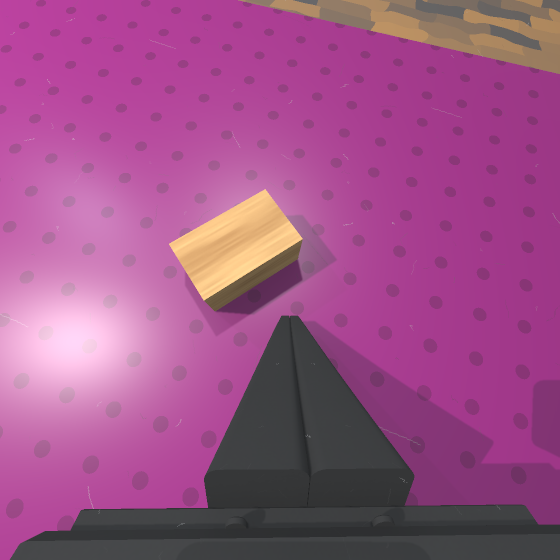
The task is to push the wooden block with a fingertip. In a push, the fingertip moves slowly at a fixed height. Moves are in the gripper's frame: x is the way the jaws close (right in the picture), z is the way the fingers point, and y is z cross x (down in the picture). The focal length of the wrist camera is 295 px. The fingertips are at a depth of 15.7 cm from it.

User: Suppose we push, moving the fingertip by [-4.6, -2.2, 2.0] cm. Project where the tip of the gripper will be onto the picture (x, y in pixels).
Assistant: [205, 273]

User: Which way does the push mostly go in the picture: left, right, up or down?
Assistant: left

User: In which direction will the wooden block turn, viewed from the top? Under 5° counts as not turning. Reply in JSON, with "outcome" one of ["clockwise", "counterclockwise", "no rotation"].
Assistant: {"outcome": "clockwise"}
